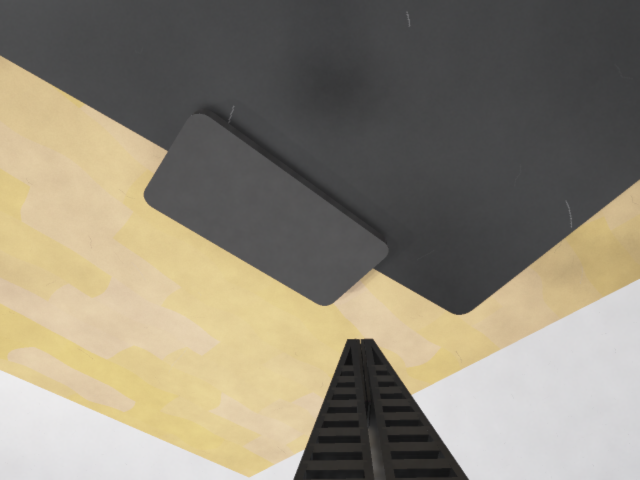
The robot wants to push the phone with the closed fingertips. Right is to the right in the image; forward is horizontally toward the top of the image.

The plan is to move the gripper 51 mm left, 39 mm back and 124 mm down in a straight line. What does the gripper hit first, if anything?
Nothing
